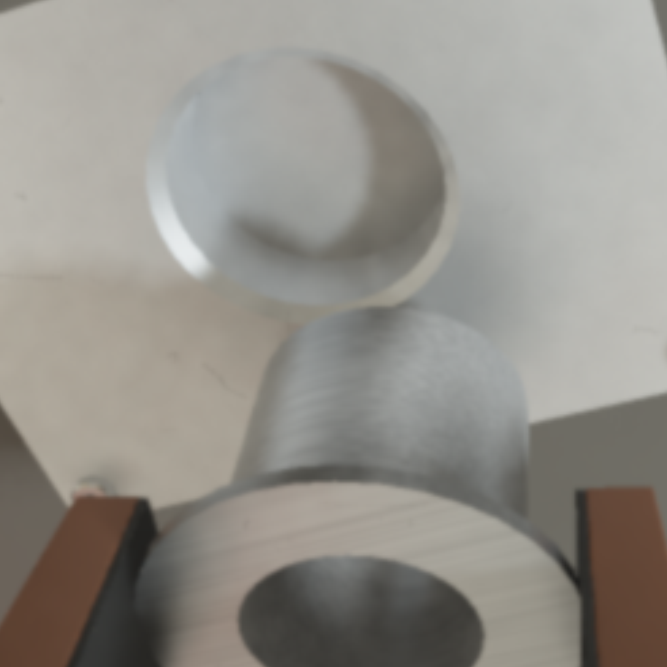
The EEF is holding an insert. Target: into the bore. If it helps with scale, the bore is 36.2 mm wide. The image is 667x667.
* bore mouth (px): [303, 195]
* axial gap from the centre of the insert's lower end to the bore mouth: 10.7 mm
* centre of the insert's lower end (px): [394, 408]
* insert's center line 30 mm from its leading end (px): [362, 624]
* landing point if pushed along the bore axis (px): [402, 356]

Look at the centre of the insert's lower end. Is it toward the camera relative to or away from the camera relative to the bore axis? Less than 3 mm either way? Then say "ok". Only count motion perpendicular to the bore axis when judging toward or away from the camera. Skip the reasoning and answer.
away

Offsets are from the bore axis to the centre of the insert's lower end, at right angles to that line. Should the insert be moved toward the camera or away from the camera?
toward the camera
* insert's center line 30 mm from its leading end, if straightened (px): [360, 602]

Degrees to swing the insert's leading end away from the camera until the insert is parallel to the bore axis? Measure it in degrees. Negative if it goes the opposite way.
6

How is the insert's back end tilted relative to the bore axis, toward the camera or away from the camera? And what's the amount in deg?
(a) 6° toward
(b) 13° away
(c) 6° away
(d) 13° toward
c
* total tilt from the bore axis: 7°
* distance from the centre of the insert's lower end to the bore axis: 27.7 mm
